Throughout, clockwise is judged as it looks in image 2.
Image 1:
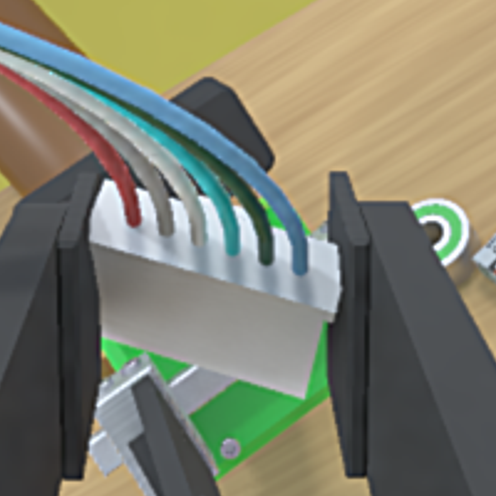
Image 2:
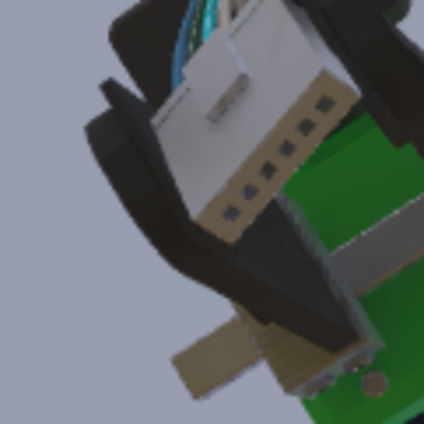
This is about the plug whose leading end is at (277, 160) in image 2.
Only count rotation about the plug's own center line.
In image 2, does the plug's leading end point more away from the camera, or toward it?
toward

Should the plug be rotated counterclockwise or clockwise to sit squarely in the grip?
clockwise
